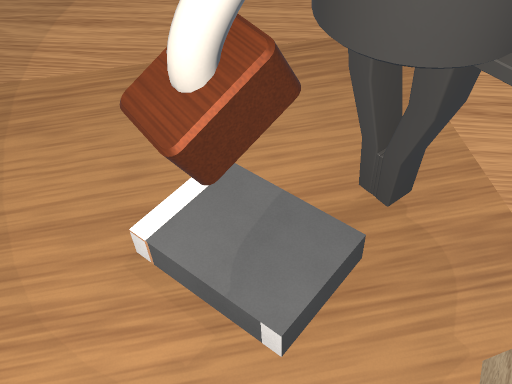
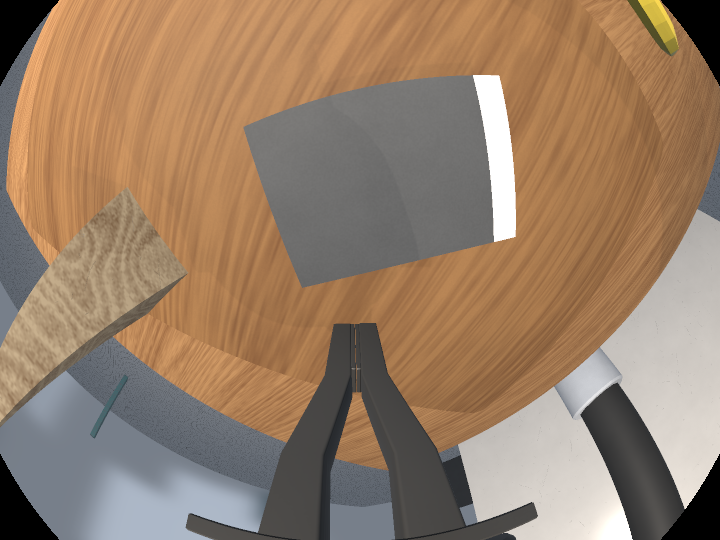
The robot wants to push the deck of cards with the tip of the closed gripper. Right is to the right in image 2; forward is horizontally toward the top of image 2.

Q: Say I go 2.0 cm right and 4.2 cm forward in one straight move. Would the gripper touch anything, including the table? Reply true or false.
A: true
